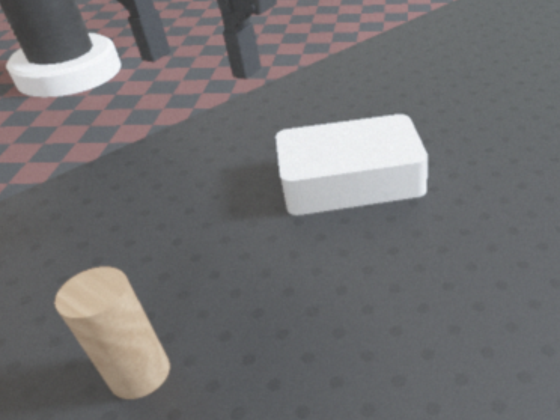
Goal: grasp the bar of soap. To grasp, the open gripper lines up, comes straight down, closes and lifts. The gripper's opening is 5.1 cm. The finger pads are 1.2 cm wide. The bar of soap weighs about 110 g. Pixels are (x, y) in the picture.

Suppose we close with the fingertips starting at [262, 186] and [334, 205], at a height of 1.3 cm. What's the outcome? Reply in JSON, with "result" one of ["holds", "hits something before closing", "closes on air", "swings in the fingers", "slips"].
{"result": "slips"}
